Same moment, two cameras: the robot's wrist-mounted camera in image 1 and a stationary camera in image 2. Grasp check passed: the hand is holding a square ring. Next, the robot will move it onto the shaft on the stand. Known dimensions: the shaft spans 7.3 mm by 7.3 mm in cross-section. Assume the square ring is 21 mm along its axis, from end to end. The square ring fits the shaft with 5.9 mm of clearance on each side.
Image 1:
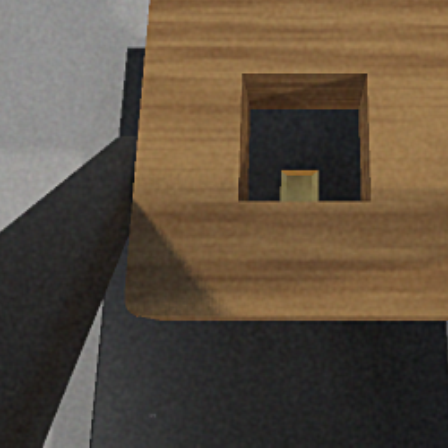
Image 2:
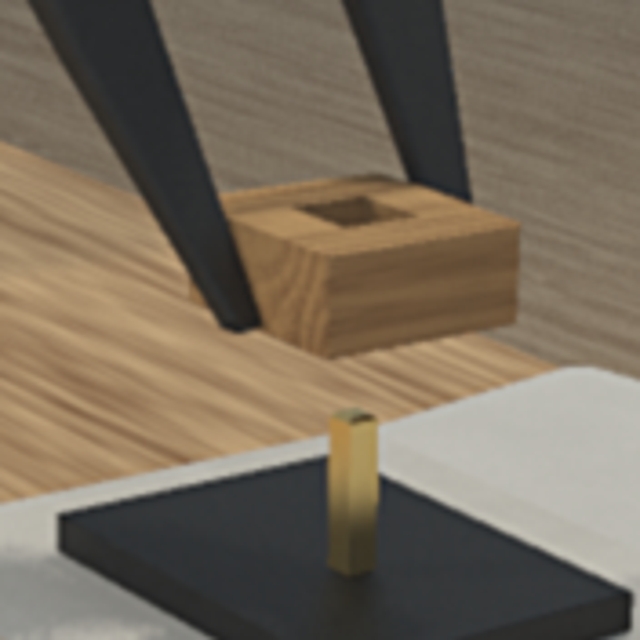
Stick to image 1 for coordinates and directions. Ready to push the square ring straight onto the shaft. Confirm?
Yes. It's lined up and straight, so slide it straight on.
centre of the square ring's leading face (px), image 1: (304, 163)
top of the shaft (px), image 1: (299, 188)
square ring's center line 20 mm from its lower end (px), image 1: (304, 136)
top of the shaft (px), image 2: (354, 412)
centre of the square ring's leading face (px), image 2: (352, 311)
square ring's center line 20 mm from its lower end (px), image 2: (354, 215)
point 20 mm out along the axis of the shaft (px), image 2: (355, 318)
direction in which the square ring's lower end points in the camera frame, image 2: [-0.07, 0.90, 0.43]
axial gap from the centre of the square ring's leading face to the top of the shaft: 21.7 mm
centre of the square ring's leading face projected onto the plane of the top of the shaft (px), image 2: (351, 413)
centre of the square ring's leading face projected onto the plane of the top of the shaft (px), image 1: (304, 186)
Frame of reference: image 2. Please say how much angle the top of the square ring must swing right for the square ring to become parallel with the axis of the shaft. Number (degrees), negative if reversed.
0
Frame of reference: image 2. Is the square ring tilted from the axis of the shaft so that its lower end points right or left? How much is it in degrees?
0 degrees
